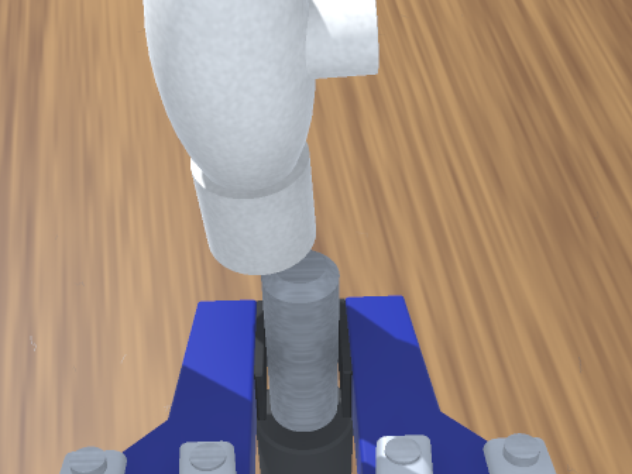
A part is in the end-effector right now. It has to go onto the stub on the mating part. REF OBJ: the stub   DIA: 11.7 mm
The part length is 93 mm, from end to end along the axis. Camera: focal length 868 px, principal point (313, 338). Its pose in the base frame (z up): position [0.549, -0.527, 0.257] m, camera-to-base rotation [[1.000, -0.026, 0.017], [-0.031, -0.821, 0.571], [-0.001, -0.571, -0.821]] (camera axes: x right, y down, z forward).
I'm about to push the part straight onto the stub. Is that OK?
Not yet. Tilt the part's back end 3° right and 6° away from the camera, pivoting on its leading end. Move the part 5.4 mm right and 5.9 mm towards the camera. Then slide it straight on.
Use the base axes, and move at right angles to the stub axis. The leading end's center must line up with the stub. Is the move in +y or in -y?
-y
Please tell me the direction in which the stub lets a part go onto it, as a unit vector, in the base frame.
[0.01, -0.14, -0.99]
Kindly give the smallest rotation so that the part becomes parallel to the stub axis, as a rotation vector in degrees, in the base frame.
[-6, 3, 0]
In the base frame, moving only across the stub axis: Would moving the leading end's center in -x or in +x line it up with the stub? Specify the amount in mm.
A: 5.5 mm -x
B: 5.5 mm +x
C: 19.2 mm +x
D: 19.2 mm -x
B
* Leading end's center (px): (262, 235)
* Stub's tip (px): (300, 265)
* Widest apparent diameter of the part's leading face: 108 px
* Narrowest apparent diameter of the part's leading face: 78 px
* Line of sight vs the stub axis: 48°
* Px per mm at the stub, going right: 6.8
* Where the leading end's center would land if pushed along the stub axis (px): (262, 240)
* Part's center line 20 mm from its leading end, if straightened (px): (254, 120)
